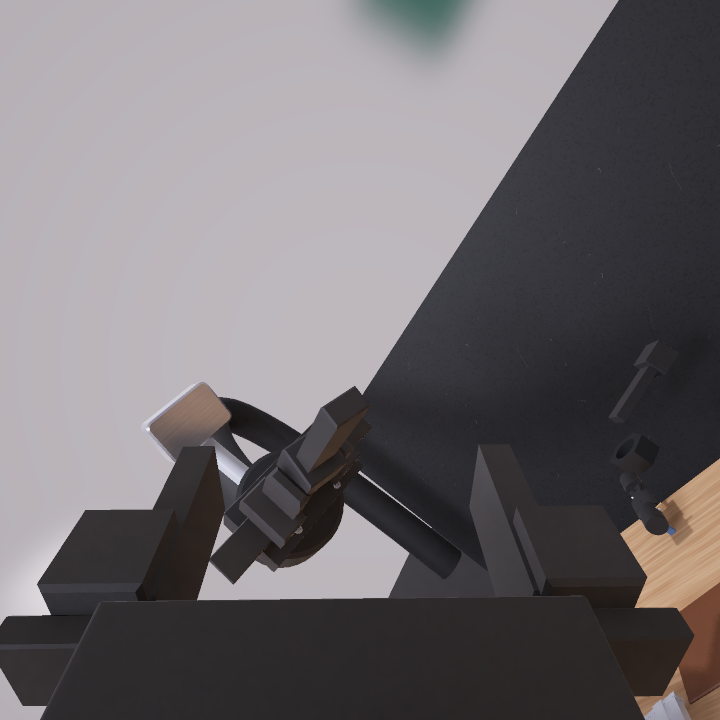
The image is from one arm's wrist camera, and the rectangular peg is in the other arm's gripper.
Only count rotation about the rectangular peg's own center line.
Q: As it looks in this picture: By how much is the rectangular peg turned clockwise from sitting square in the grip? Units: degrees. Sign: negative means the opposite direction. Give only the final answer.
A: 12
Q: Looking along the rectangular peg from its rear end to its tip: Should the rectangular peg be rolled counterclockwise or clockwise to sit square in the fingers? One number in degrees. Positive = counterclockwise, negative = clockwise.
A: -12
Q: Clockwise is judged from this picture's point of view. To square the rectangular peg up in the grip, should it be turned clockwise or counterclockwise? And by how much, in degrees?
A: 12° counterclockwise
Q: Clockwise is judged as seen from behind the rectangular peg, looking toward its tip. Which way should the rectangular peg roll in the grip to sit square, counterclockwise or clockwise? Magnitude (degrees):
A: 12° clockwise
